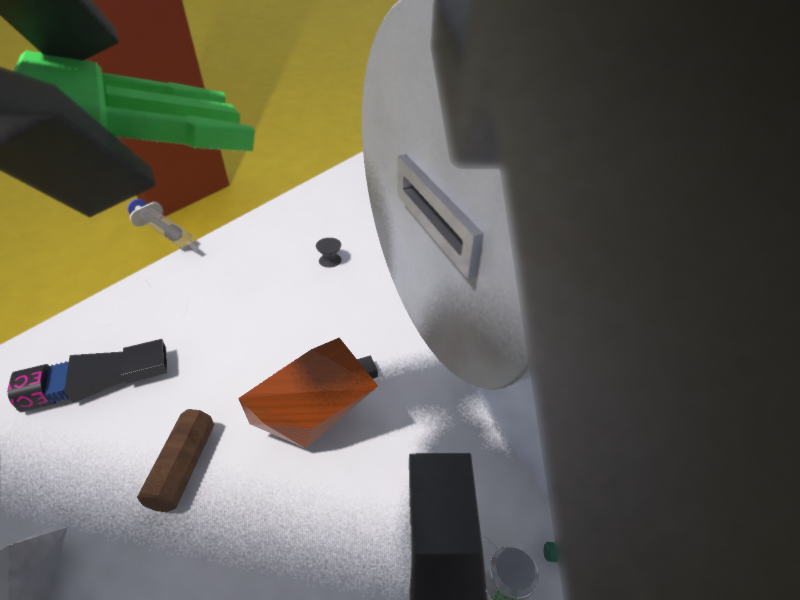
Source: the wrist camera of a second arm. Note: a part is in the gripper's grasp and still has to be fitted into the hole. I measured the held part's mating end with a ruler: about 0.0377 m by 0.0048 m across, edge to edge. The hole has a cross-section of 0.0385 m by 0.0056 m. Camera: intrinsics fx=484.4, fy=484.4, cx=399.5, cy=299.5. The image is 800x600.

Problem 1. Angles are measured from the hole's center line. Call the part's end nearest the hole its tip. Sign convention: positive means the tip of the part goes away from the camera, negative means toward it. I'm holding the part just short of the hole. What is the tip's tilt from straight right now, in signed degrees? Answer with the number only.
10
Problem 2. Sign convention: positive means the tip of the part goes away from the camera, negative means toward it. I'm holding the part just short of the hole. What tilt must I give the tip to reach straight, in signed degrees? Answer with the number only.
-10
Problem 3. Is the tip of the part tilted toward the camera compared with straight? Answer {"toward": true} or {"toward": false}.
{"toward": false}
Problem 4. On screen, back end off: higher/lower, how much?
Higher, 15°
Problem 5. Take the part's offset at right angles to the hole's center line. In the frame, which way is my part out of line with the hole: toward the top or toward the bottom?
top
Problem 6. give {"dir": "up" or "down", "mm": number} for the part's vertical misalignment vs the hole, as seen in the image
{"dir": "up", "mm": 33.3}
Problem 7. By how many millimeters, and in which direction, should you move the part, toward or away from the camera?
5.1 mm away from the camera
